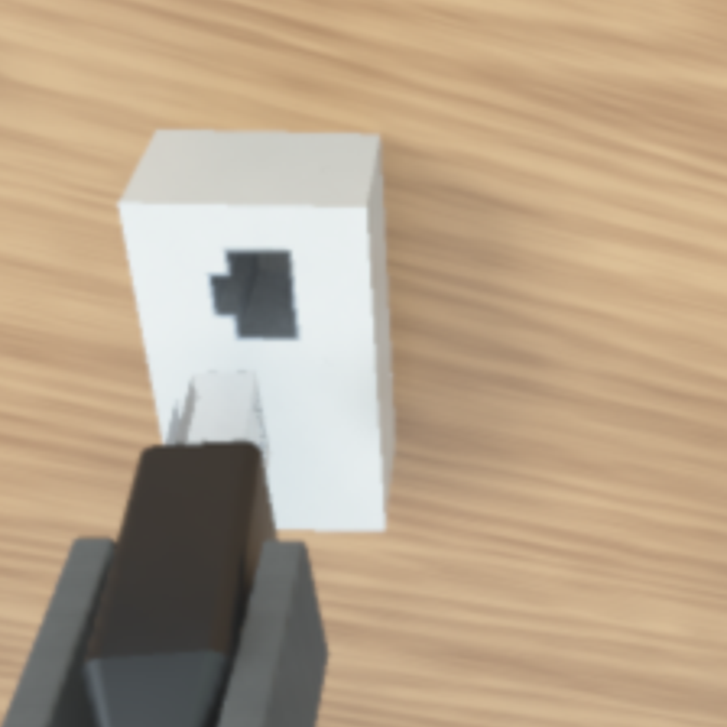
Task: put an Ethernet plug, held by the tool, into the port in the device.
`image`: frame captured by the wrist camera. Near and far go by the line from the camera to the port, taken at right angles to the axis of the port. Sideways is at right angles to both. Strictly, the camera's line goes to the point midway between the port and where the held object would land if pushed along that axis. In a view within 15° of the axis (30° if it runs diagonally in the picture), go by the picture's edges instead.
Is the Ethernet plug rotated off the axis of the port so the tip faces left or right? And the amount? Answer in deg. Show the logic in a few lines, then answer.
Tip at (232, 413)
30 mm back along its center line: (193, 626)
If it were straight, that would be at (171, 625)
The difference has a component of 21.3 px right
At about 11.66 px/mm, that's 21.3 / 11.66 = 1.8 mm
Its rear end leans asin(1.8 / 30) = 3° that way, so its tip points left
Answer: 3 degrees left
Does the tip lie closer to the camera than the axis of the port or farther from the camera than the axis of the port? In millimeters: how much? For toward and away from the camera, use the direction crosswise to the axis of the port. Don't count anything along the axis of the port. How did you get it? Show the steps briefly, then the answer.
Tip at (232, 413), port at (262, 295)
Gap along the axis ≈ 15.0 mm
Pushed straight in, it lands at (255, 333)
Its miss has a component of 38.0 px farther from the camera
Scale that way ≈ 7.01 px/mm
Offset = 38.0 / 7.01 = 5.4 mm
Answer: 5.4 mm farther
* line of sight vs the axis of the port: 35 degrees
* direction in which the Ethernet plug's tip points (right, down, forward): [-0.10, -0.59, 0.80]
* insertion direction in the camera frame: [-0.04, -0.58, 0.81]
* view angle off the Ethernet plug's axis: 39 degrees
